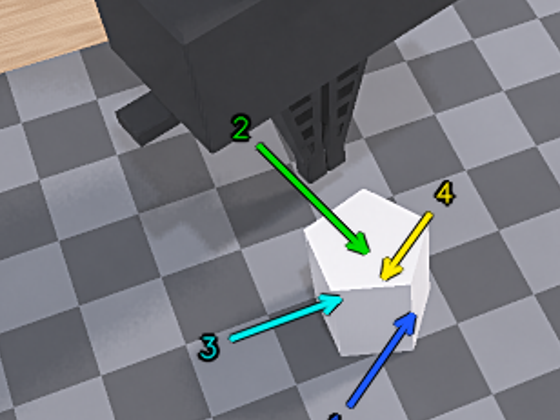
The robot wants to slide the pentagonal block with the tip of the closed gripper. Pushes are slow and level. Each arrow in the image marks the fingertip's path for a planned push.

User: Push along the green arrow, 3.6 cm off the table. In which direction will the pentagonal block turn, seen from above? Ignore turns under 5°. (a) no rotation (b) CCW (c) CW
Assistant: a
